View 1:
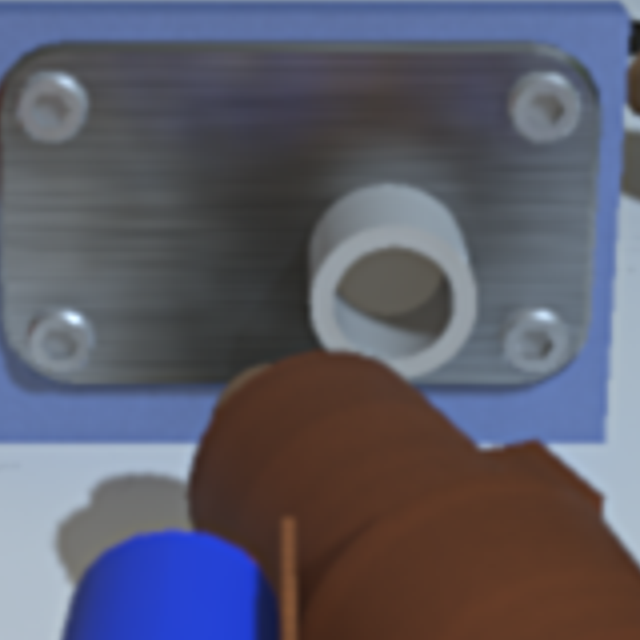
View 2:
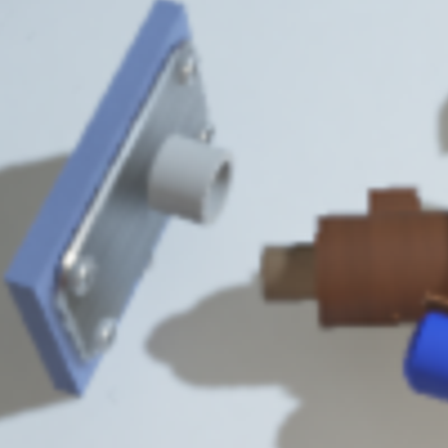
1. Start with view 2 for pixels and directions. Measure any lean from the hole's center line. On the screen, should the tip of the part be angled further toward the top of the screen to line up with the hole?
Yes

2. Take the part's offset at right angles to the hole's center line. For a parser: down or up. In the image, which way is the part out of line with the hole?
down

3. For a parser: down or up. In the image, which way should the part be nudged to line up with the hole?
up

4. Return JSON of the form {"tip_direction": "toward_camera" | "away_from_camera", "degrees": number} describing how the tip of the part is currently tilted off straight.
{"tip_direction": "toward_camera", "degrees": 9}
